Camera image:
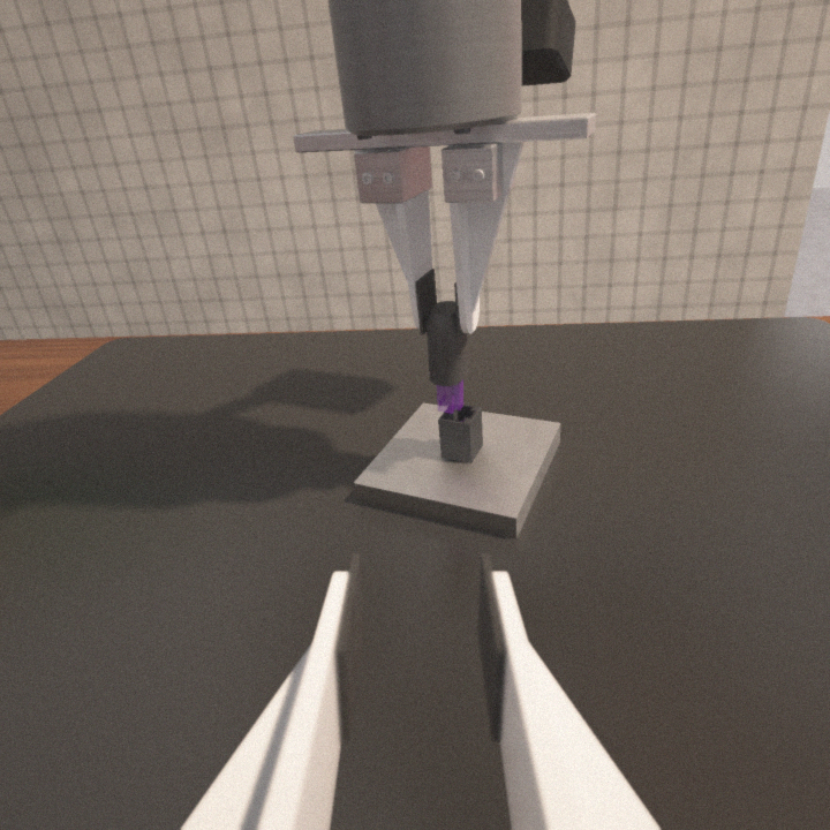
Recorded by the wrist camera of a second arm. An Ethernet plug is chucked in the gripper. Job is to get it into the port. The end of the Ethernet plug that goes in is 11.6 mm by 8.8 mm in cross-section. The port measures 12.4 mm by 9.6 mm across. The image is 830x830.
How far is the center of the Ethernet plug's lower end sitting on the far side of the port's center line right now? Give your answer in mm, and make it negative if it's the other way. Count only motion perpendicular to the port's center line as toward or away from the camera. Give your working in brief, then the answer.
Bottom at (449, 405), port at (459, 412)
Gap along the axis ≈ 3.0 mm
Pushed straight in, it lands at (450, 411)
Its miss has a component of 2.0 px away from the camera
Scale that way ≈ 1.16 px/mm
Offset = 2.0 / 1.16 = 1.7 mm
Answer: 1.7
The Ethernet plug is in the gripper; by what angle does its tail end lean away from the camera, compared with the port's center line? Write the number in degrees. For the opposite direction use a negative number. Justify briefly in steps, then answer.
Bottom at (449, 405)
30 mm back along its center line: (447, 344)
If it were straight, that would be at (445, 341)
The difference has a component of 2.3 px toward the camera
At about 0.98 px/mm, that's 2.3 / 0.98 = 2.3 mm
Its tail end leans asin(2.3 / 30) = 4° that way, so its bottom points away from the camera
Answer: -4
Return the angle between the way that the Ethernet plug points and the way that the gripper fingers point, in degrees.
5°
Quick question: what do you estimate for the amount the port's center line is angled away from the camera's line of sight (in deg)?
60°
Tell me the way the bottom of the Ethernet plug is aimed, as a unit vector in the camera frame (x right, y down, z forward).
[0.06, 0.83, 0.55]
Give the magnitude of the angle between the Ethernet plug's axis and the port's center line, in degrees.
5°
